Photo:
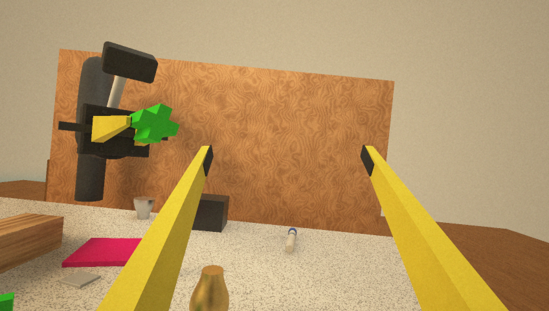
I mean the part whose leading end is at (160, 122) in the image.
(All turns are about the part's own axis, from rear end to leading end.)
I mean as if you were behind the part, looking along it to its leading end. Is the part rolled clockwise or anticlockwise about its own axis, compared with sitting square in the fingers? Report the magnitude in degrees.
16° anticlockwise

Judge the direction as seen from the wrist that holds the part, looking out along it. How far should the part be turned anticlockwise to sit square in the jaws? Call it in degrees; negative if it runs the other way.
-16

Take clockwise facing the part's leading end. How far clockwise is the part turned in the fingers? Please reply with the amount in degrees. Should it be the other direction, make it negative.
+16

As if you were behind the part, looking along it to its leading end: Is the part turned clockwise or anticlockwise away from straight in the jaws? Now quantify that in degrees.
16° anticlockwise
